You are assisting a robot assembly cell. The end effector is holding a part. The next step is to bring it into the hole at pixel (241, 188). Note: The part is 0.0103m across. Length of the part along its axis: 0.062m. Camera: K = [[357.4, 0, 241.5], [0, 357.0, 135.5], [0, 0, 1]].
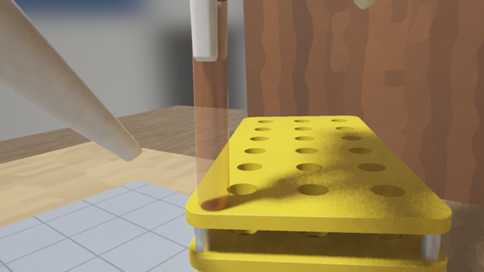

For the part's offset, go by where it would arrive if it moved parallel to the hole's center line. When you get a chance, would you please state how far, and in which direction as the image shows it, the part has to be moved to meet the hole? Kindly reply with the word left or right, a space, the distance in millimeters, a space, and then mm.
right 9.8 mm
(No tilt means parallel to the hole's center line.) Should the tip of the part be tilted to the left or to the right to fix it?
The tip should be tilted to the right.
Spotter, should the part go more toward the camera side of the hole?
No
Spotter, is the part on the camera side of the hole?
Yes
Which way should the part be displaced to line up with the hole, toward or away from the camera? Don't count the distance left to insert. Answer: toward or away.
away
